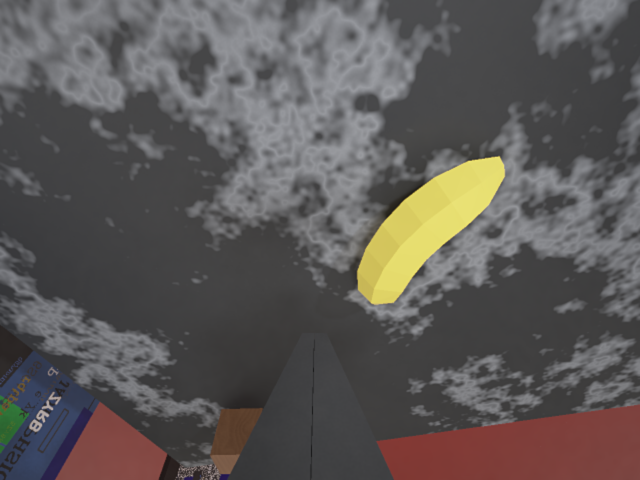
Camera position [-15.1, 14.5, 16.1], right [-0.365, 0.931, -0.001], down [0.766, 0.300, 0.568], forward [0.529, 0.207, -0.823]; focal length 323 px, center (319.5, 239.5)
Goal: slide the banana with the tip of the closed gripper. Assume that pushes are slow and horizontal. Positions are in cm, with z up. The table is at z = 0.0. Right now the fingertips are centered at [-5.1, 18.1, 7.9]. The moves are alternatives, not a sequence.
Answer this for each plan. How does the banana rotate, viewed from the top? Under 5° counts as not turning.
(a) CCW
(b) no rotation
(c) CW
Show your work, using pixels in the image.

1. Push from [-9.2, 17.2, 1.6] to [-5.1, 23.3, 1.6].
Center of mass: [412, 239]
Path: [327, 178] to [397, 273]
Looking along the push, its line passes 1.8 cm right of the center of mass.
Pushing on the right turns it counterclockwise.
Answer: a

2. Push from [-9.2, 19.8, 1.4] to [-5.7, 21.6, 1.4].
Center of mass: [412, 239]
Path: [375, 195] to [376, 255]
Looking along the push, its line passes 2.0 cm right of the center of mass.
Pushing on the right turns it counterclockwise.
Answer: a
